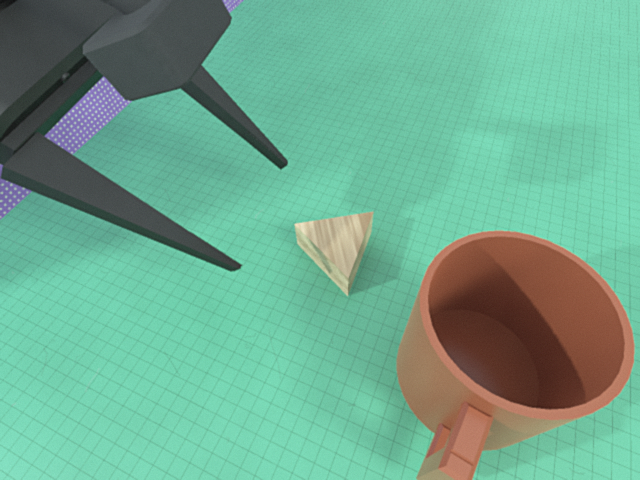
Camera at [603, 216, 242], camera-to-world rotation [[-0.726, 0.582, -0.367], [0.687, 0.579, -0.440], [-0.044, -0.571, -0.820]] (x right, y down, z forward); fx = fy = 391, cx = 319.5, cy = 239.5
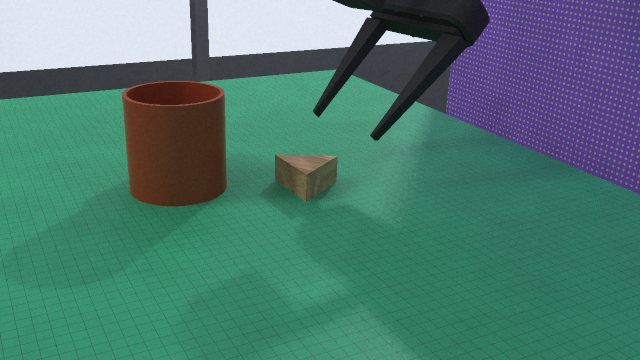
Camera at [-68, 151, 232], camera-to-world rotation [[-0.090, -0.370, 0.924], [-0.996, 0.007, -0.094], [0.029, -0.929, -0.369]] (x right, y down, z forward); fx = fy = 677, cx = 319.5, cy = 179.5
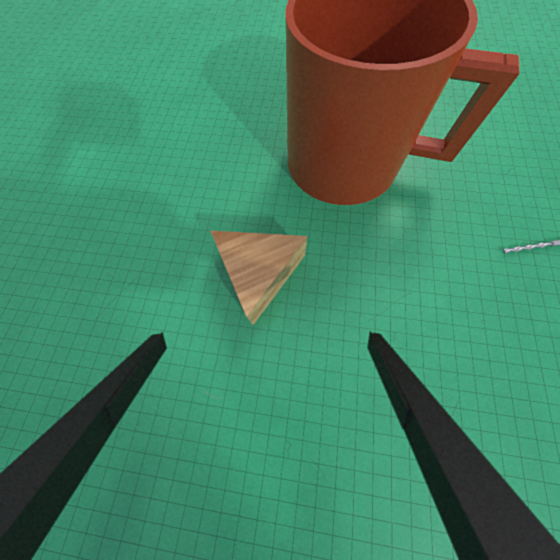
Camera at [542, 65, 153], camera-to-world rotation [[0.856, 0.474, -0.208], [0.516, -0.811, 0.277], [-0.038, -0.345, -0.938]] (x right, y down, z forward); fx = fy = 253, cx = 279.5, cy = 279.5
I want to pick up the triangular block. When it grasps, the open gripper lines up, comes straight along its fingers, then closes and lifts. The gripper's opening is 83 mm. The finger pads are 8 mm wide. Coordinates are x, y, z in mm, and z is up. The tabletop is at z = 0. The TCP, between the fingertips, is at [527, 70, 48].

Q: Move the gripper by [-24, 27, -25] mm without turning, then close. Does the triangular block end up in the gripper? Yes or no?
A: No
